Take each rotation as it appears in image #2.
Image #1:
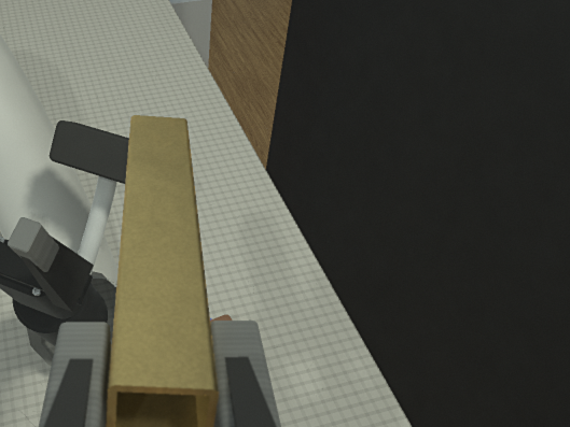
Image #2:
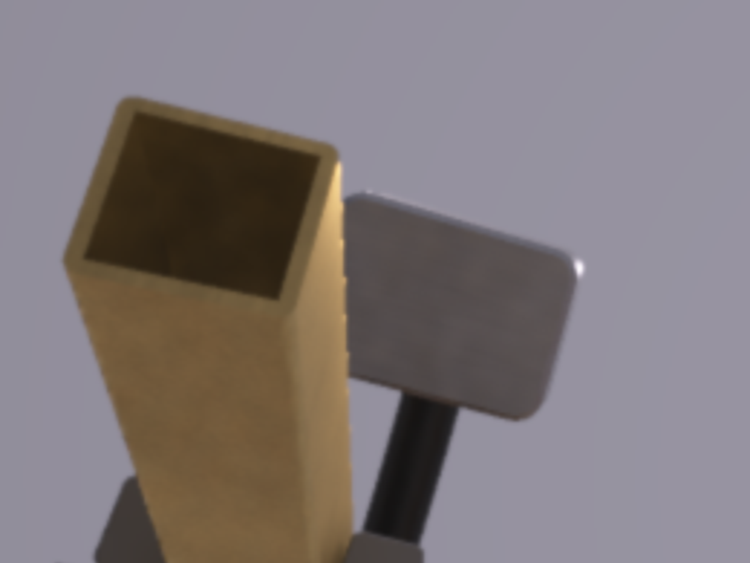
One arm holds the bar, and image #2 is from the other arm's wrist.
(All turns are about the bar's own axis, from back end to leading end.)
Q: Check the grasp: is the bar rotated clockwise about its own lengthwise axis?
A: no
